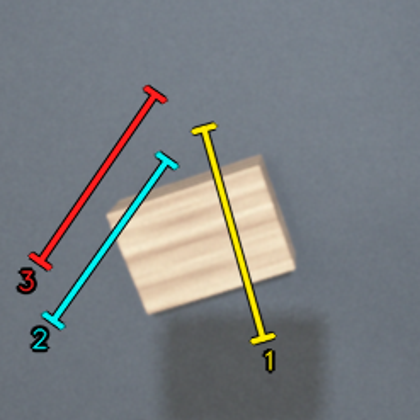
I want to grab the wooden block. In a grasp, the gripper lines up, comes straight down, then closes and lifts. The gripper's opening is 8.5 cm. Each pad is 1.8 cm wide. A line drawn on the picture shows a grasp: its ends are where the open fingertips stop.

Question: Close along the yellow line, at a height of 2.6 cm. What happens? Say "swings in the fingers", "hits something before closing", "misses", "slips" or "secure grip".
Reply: misses
